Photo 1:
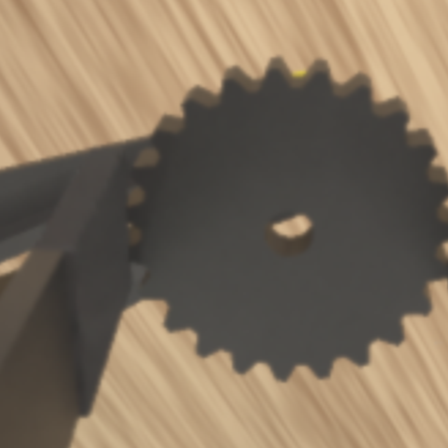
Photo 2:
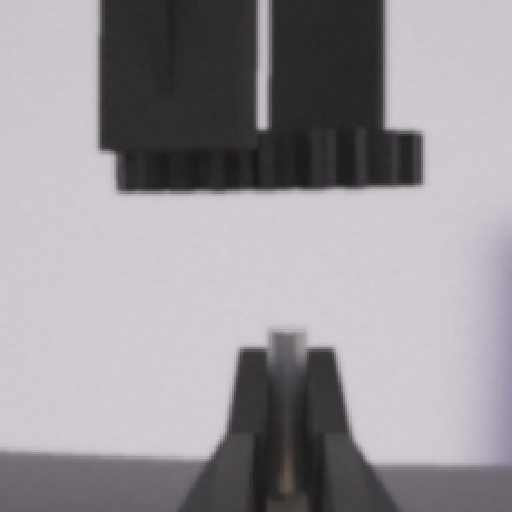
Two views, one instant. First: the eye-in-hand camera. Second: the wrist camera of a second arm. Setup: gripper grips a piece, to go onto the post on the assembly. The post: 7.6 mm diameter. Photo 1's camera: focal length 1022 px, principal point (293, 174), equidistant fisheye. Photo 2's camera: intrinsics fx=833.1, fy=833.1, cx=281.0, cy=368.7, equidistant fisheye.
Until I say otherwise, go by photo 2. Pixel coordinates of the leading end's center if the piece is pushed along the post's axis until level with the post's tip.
(269, 330)

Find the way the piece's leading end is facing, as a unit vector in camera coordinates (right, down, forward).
[0.02, 0.97, 0.25]

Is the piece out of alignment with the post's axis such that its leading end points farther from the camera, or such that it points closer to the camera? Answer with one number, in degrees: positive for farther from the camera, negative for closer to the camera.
+1

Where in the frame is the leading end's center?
(269, 185)

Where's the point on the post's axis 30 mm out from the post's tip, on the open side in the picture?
(288, 166)

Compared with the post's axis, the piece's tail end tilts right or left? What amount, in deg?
Left, 1 deg

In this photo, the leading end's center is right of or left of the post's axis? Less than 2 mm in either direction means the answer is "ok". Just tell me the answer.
Left

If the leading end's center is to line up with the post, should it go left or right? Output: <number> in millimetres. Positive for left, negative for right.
-3.3

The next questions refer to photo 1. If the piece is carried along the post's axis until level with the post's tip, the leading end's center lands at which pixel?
(291, 165)

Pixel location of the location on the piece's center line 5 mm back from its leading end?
(289, 224)

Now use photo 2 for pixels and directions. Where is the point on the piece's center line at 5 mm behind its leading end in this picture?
(269, 157)

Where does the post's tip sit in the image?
(287, 328)

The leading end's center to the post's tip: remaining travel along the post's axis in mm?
26.5 mm

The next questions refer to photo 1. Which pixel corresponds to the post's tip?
(307, 176)

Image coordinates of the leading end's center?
(290, 214)

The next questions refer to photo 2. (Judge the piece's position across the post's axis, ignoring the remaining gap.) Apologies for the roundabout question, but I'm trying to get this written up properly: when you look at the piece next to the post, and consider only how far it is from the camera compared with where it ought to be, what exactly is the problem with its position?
It's too close to the camera

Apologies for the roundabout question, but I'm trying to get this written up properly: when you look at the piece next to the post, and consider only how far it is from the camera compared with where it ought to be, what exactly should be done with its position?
Move it farther from the camera
